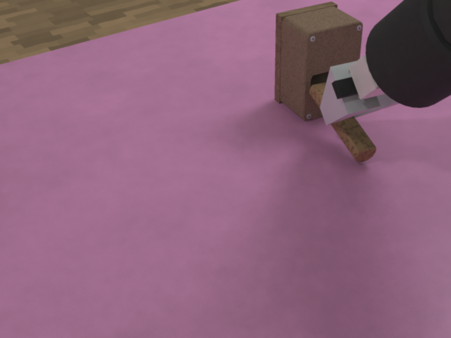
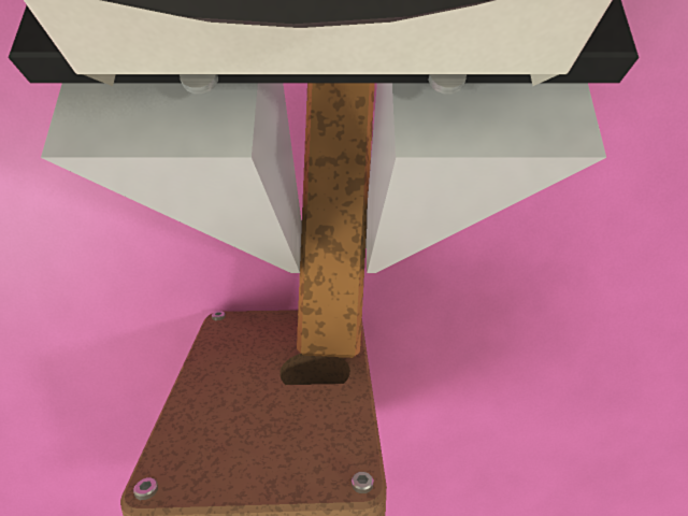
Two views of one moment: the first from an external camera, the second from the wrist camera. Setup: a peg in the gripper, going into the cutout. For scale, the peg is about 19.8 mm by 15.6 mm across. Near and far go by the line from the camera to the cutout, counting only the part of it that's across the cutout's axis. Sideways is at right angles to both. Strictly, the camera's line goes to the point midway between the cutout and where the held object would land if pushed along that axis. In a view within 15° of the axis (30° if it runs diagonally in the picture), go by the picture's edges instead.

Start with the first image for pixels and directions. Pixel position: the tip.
(318, 87)

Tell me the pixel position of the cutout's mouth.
(320, 79)

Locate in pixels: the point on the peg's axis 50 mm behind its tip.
(345, 125)

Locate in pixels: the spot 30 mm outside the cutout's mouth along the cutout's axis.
(339, 93)

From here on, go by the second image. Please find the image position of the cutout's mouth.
(315, 371)

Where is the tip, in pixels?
(328, 352)

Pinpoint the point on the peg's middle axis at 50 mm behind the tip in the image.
(335, 190)

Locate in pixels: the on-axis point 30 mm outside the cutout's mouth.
(312, 282)

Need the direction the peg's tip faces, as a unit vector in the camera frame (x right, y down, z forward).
[-0.05, 0.99, 0.10]

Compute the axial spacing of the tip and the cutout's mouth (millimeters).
3.7 mm

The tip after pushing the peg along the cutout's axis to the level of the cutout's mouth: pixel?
(328, 361)

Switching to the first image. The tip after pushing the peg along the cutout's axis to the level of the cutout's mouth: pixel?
(316, 85)

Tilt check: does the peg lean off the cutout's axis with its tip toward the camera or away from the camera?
toward

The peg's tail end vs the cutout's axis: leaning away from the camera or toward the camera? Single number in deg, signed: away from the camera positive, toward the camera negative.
8.4

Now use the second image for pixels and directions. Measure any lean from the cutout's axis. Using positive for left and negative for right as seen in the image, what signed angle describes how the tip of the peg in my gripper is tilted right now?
3.6°

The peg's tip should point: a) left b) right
b

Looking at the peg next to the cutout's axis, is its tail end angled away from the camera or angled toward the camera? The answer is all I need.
away

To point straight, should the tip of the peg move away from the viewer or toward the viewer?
away

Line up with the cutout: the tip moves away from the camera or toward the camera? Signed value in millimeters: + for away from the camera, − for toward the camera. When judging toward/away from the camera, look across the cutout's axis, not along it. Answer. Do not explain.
-4.5

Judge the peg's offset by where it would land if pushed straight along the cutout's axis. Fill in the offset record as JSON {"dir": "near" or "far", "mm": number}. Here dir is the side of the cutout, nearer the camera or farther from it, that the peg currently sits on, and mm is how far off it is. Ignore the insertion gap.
{"dir": "far", "mm": 4.5}
